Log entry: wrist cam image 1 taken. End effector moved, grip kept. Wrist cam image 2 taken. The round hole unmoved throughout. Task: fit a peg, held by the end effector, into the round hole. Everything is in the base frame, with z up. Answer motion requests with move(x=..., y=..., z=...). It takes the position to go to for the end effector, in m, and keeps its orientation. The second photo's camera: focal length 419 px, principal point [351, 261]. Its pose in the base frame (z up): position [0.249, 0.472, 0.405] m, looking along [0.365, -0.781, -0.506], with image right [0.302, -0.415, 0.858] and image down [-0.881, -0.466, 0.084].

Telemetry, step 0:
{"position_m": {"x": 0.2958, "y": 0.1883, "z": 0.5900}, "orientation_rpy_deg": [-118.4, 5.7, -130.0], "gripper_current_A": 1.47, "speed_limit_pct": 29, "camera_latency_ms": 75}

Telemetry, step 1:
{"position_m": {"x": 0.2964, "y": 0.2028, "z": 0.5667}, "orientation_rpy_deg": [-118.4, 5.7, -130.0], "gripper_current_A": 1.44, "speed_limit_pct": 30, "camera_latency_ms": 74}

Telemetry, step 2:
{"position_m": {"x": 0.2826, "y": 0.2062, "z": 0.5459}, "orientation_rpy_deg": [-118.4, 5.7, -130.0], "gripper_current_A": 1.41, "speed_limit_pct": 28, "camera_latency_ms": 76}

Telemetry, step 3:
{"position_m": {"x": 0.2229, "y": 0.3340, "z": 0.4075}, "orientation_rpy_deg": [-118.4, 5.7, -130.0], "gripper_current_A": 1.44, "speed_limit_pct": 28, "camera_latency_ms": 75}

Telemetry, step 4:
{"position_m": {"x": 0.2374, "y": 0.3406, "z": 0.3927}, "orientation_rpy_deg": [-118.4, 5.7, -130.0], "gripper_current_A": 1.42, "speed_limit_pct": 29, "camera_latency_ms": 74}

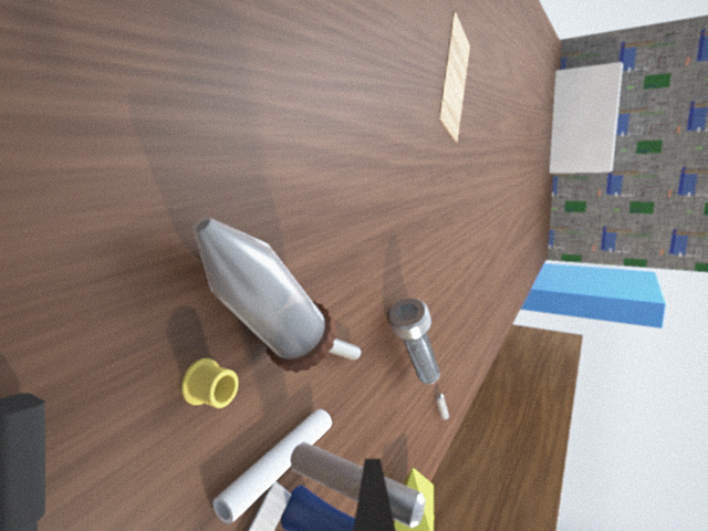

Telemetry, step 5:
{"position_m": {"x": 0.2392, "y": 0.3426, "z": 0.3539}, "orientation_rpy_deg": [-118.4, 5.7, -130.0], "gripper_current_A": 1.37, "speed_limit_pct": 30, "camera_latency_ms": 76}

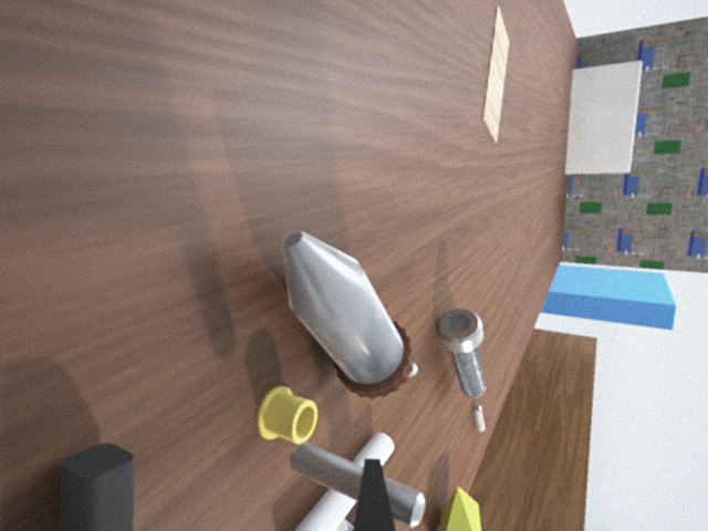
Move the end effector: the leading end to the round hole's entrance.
move(x=0.2492, y=0.3355, z=0.3491)
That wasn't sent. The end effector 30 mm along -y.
move(x=0.2392, y=0.3126, z=0.3539)
